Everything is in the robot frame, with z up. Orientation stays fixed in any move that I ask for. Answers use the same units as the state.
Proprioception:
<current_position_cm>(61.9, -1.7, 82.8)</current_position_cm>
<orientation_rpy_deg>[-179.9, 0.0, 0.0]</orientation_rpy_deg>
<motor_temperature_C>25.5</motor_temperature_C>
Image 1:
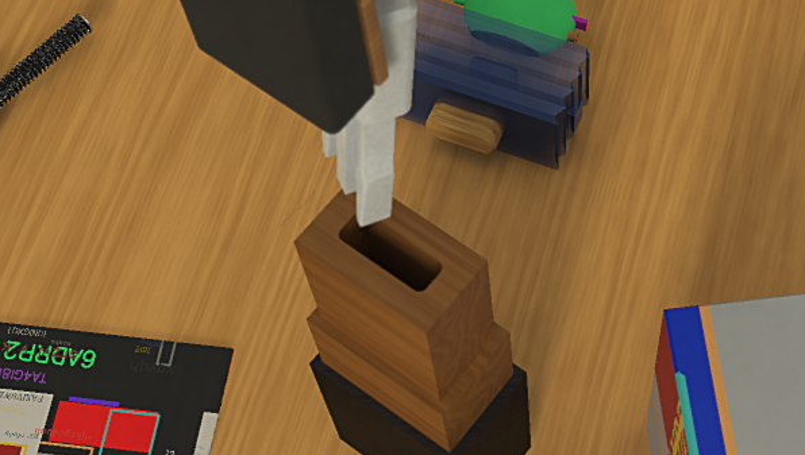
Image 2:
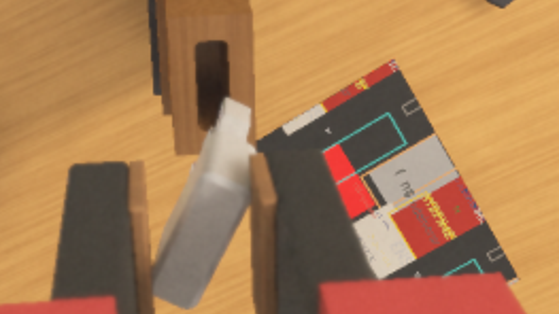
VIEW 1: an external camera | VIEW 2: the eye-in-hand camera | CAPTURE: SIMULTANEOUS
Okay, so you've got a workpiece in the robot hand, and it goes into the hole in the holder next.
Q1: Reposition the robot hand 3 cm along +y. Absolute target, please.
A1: (61.9, 1.3, 82.8)

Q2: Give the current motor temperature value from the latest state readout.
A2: 25.5 C
